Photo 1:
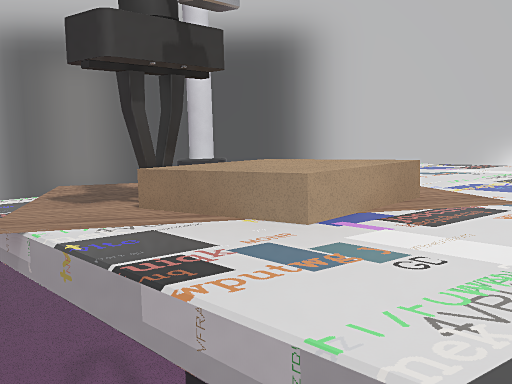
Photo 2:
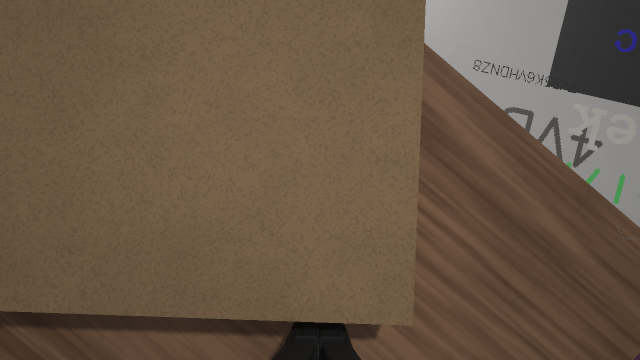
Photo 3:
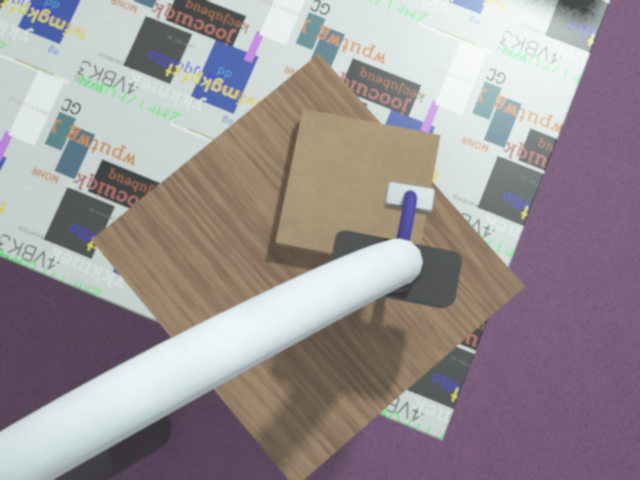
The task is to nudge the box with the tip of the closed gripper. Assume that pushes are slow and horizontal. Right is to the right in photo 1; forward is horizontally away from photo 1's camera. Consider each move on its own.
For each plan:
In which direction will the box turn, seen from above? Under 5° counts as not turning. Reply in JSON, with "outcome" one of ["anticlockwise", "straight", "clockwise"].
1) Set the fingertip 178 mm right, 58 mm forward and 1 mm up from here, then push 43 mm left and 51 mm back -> {"outcome": "straight"}
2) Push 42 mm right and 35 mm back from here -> {"outcome": "anticlockwise"}
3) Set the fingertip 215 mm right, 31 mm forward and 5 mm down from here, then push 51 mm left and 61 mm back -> {"outcome": "clockwise"}
